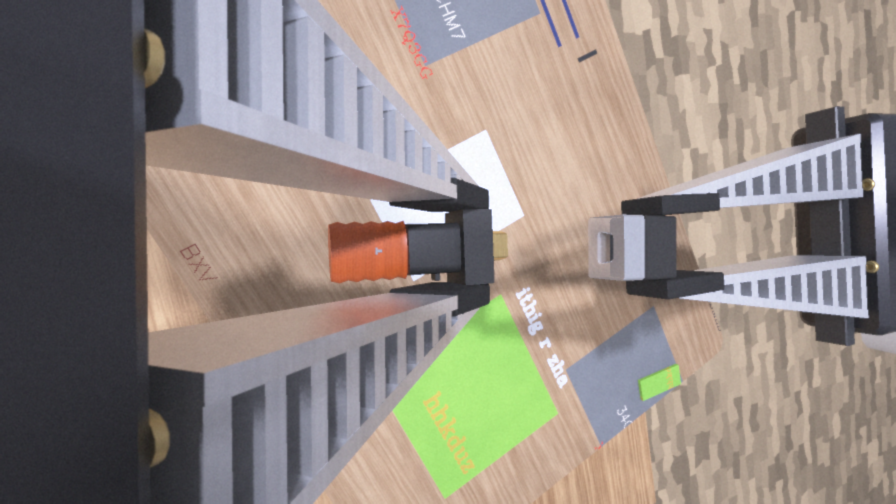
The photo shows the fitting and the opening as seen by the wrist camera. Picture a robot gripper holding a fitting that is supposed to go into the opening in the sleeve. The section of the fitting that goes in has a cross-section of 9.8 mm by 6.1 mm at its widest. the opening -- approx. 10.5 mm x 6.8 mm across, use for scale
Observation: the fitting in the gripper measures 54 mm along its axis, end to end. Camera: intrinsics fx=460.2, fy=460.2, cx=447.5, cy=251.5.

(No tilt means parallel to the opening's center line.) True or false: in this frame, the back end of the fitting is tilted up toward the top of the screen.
False
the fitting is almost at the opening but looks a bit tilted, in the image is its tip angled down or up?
its tip is angled up.
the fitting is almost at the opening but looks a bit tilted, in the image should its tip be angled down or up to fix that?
its tip should be angled down.
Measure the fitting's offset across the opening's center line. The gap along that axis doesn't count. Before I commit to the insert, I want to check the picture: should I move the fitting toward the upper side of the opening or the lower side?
Move it toward the lower side in the picture.
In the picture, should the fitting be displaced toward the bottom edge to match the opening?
Yes
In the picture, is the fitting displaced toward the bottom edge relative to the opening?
No
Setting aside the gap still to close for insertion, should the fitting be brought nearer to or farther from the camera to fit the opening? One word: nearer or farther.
nearer
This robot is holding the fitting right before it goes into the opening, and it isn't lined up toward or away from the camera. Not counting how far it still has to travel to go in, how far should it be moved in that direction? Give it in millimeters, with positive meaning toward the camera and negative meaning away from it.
+4.4 mm
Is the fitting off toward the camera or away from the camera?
away from the camera
